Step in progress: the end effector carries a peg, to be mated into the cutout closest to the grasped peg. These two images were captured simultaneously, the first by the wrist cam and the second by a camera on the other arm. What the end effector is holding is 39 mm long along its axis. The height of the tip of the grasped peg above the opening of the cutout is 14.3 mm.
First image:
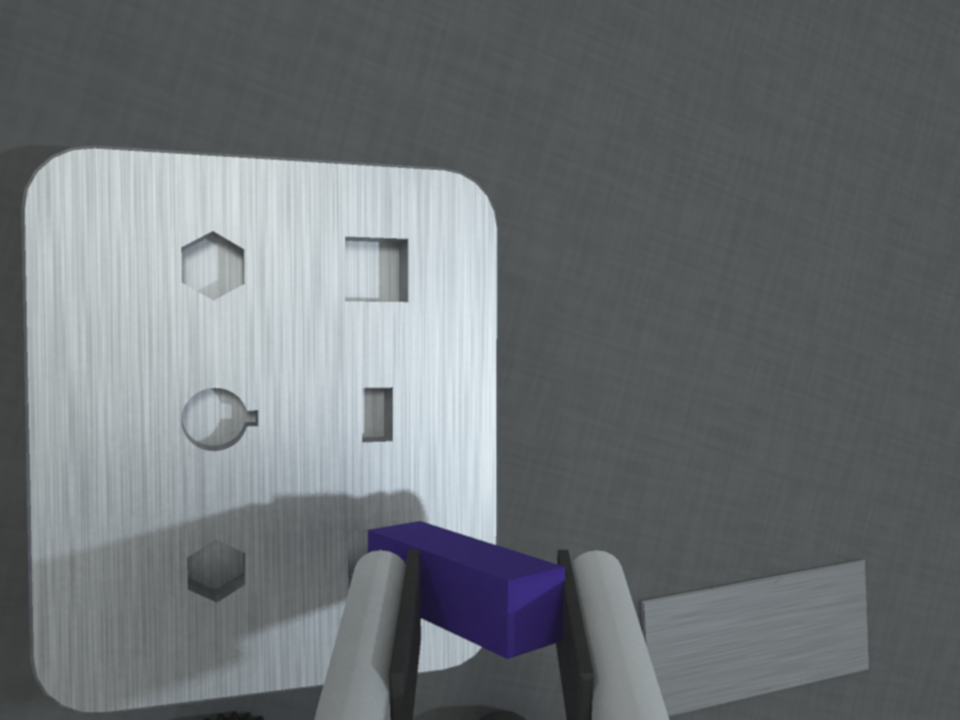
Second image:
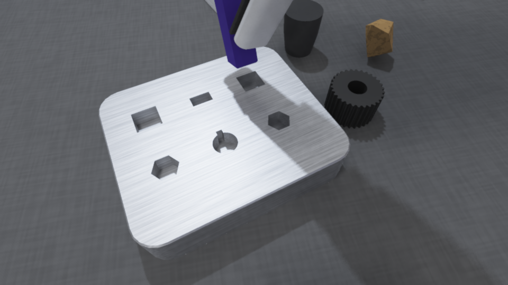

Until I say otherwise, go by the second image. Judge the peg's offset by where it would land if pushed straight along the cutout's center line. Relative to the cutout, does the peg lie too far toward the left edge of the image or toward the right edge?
It lies too far toward the left edge.

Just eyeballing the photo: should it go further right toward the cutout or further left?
It should go further right.

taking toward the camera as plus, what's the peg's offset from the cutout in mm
+2.0 mm

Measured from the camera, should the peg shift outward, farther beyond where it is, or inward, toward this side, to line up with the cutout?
Outward

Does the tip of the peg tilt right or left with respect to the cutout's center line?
right

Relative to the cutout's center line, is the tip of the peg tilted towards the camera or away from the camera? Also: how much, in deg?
towards, 20°

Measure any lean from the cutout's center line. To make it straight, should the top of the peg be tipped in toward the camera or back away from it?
It should be tipped 20 degrees in toward the camera.
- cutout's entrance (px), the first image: [378, 557]
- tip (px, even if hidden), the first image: [392, 555]
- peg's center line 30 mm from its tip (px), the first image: [500, 597]
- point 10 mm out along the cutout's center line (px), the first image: [388, 571]
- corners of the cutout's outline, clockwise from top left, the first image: [348, 530], [407, 526], [407, 584], [348, 590]
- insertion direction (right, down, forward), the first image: [-0.31, -0.04, 0.95]
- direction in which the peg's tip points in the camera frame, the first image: [-0.63, -0.04, 0.77]
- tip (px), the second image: [242, 62]
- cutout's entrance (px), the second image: [250, 80]
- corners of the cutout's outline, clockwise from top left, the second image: [235, 77], [255, 70], [265, 84], [245, 91]
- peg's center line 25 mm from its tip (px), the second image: [232, 8]
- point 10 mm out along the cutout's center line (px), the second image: [250, 66]
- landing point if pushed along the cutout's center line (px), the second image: [243, 83]
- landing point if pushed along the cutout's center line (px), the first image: [376, 537]
